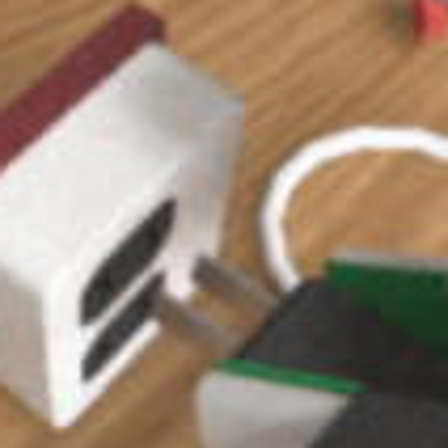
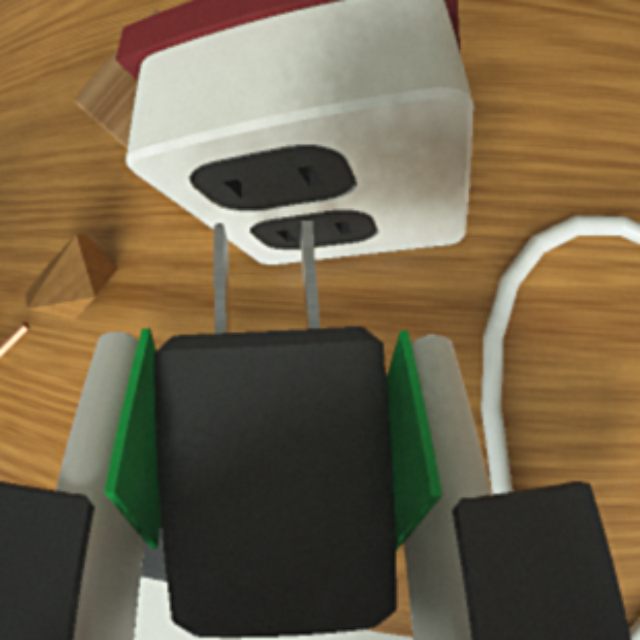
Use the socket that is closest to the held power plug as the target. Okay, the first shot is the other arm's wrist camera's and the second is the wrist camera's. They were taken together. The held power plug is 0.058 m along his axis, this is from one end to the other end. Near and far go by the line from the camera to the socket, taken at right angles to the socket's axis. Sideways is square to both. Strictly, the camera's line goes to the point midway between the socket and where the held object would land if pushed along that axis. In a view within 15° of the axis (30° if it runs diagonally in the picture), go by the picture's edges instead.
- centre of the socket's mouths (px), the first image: (128,263)
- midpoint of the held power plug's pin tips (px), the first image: (174,282)
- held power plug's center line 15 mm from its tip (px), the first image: (249,332)
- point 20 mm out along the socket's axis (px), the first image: (220,330)
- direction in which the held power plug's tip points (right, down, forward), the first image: [-0.79, -0.50, 0.35]
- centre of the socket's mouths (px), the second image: (274,183)
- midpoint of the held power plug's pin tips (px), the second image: (263,228)
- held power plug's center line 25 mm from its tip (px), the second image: (271,398)
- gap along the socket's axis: 9.8 mm
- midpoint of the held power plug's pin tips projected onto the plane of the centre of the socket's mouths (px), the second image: (263,170)
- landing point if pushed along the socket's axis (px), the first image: (129,249)
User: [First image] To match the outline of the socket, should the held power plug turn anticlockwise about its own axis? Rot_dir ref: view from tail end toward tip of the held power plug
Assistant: yes
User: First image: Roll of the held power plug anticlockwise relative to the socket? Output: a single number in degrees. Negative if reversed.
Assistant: -20
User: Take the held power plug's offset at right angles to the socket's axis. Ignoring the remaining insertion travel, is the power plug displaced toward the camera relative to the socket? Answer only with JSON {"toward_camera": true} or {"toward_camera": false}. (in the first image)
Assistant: {"toward_camera": true}
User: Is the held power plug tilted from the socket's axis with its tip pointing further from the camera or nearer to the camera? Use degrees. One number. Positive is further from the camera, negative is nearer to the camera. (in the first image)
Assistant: -1
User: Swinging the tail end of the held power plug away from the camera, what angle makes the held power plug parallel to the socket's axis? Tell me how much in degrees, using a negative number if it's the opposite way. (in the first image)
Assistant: -1
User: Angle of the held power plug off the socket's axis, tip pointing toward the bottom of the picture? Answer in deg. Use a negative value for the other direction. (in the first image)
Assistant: 2
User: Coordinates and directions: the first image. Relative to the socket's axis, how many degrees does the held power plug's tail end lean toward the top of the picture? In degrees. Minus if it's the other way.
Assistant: 2
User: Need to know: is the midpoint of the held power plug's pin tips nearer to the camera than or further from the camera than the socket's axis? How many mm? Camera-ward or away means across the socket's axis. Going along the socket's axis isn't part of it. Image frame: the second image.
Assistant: nearer, 4.5 mm
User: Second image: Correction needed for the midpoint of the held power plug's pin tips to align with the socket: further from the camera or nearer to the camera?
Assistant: further
